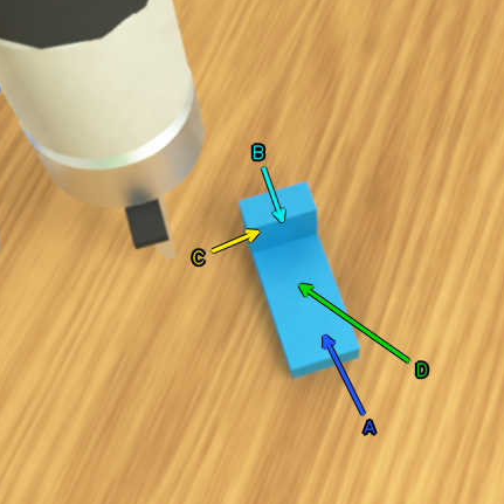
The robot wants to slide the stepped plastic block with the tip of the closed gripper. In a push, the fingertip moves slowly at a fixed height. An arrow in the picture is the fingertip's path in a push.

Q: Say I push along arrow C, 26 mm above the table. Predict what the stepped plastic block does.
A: It slides, and turns clockwise by about 10° (seen from above).
